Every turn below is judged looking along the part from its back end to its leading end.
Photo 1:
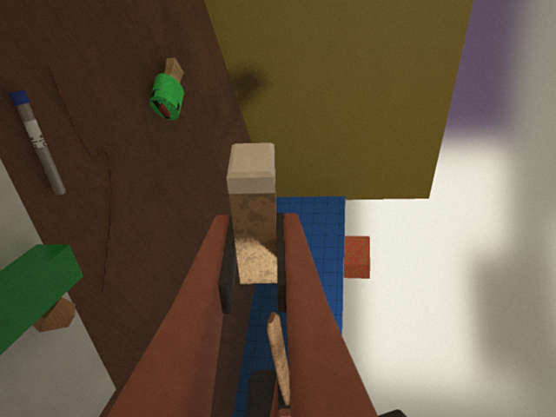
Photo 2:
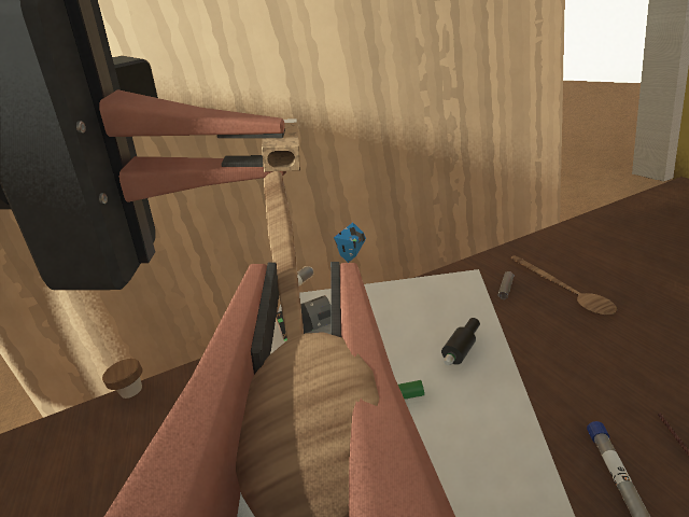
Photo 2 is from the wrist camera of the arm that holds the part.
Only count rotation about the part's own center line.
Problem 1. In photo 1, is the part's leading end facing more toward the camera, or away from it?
Toward

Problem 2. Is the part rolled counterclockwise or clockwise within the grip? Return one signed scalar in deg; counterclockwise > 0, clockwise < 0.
22
